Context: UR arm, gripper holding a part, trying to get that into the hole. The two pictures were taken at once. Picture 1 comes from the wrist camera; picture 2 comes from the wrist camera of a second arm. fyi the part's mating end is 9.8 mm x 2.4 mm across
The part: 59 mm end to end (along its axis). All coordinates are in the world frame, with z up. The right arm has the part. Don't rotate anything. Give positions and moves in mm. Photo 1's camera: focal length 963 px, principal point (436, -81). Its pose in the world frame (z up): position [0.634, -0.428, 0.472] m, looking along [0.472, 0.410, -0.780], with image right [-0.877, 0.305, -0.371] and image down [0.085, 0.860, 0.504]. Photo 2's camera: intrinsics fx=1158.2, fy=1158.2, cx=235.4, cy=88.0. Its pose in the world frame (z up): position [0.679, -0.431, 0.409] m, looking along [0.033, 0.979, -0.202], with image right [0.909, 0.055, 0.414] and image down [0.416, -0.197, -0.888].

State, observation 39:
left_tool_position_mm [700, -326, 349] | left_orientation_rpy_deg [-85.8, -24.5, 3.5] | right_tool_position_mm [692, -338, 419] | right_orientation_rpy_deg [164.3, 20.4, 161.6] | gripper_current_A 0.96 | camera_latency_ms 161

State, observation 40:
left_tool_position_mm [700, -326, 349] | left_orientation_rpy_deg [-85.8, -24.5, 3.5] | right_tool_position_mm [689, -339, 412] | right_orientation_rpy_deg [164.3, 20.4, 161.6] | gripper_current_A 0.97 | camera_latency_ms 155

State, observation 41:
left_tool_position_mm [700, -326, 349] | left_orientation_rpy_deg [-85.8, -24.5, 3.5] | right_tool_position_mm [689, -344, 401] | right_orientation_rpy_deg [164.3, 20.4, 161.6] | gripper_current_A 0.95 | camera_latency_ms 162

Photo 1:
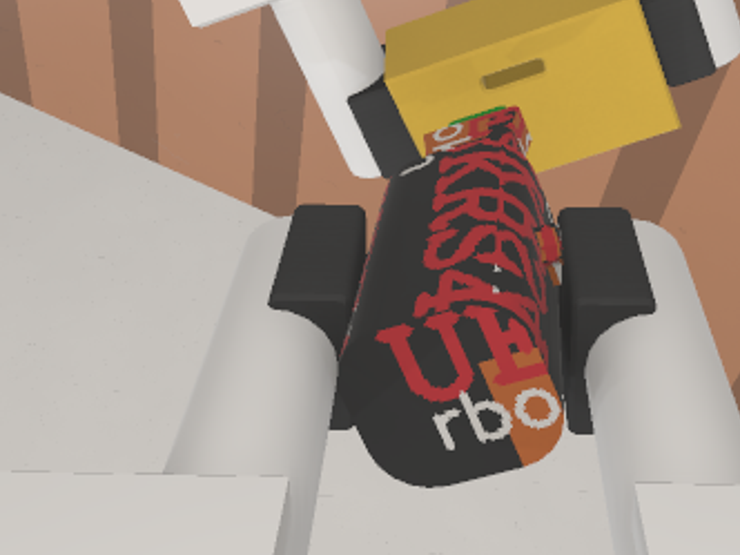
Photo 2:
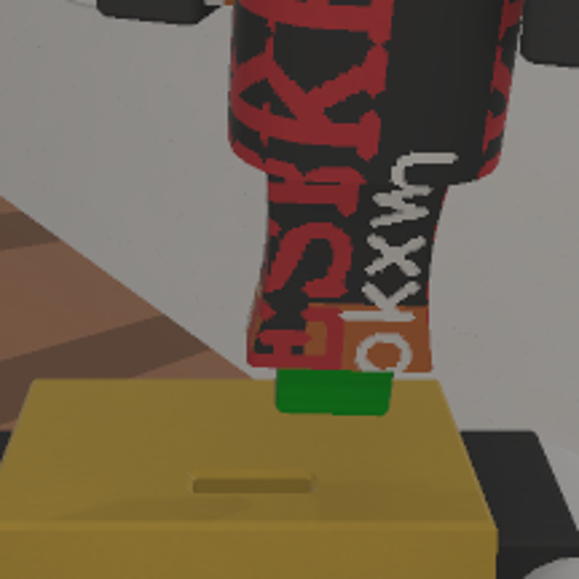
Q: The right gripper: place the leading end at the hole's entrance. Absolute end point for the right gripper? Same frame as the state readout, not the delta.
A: [686, -346, 393]

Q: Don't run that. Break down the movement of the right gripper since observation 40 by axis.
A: [0, -5, -11]

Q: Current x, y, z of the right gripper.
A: [689, -344, 401]
